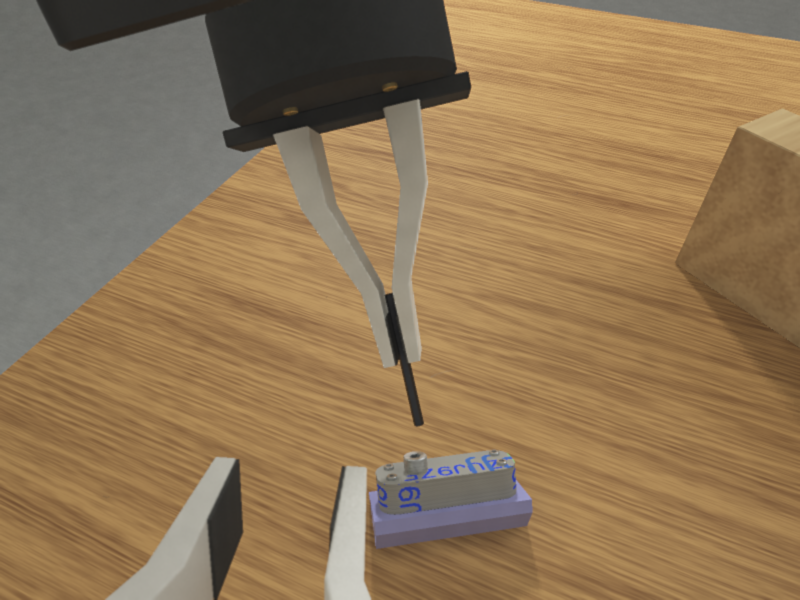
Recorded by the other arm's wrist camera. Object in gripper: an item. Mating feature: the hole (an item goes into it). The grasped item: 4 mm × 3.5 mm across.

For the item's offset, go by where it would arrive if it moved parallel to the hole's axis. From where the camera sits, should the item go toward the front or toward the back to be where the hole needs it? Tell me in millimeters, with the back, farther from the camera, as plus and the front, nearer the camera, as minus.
-5.7 mm

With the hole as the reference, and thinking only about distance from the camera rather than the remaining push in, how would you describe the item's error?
Further from the camera than the target

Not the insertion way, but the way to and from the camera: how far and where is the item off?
5.7 mm too far from the camera

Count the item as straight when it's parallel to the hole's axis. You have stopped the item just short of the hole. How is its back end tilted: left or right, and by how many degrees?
Left, 7.7°

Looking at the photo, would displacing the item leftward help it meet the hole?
Yes

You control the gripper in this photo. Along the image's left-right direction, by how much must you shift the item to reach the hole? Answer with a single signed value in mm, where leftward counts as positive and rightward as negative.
+2.6 mm

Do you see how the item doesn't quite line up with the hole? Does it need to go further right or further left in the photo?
It needs to go further left.
